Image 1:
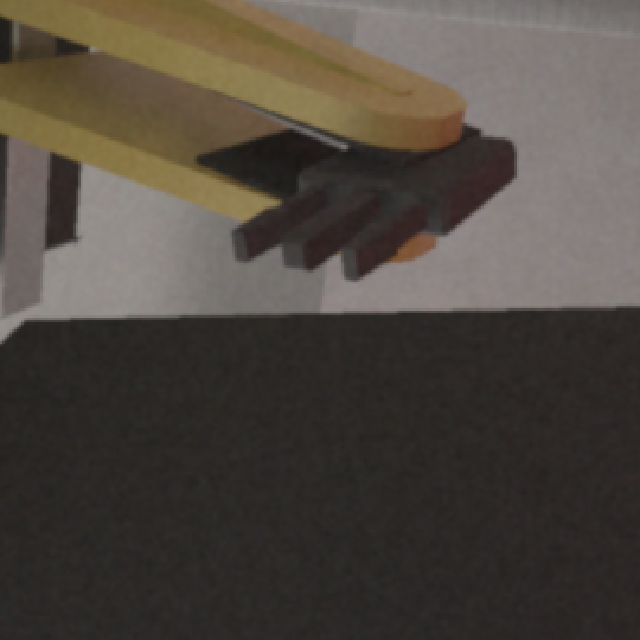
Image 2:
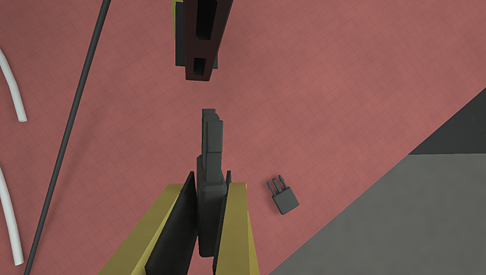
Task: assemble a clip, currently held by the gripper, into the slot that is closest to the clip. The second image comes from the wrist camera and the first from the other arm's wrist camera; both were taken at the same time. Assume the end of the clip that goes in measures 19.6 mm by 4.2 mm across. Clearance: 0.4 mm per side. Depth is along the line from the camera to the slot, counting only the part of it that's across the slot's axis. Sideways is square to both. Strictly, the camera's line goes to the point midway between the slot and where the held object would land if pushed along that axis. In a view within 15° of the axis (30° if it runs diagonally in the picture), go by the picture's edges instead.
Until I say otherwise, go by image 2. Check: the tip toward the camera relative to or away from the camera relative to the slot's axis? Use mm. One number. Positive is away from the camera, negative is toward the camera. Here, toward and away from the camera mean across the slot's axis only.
-0.6
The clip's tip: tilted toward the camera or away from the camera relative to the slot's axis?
Toward
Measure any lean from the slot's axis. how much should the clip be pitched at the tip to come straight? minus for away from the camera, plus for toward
-22°
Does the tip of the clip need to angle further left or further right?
Further left
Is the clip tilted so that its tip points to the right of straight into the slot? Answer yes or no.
yes
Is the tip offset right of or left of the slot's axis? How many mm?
Right, 1.6 mm
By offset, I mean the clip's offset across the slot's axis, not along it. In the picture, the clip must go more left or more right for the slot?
More left
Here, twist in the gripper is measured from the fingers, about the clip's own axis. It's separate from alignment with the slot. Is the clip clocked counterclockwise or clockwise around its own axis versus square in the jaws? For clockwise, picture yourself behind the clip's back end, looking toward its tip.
Clockwise
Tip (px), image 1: [292, 255]
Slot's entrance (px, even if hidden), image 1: [219, 371]
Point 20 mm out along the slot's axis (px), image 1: [280, 270]
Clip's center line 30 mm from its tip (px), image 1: [419, 172]
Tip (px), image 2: [211, 114]
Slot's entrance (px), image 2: [205, 22]
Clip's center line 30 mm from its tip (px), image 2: [208, 205]
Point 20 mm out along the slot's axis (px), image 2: [205, 89]
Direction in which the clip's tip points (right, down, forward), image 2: [0.07, -0.95, -0.30]
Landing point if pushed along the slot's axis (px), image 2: [210, 21]
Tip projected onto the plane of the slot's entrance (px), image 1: [213, 386]
